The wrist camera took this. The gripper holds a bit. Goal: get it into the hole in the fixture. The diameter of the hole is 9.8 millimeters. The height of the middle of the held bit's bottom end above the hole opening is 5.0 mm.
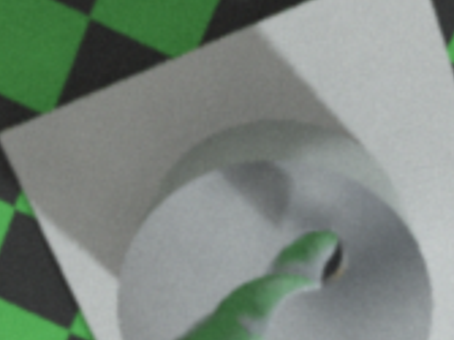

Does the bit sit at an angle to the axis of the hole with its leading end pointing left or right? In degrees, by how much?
right, 21 deg

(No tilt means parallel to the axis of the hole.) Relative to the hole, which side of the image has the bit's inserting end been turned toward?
Right

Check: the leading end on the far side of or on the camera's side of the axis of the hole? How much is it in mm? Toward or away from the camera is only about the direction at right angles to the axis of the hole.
camera's side, 3.3 mm

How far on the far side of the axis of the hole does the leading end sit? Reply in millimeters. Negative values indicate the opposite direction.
-3.3

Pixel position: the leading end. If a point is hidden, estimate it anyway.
(320, 249)

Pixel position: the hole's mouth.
(315, 258)

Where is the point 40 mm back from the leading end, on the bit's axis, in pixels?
(228, 334)

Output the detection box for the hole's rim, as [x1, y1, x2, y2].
[289, 233, 342, 282]

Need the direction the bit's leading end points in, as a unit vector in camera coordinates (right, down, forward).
[0.48, -0.36, 0.80]

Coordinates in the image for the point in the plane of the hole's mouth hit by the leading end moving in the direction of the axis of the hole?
(320, 241)

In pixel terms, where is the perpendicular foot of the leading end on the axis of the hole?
(316, 267)
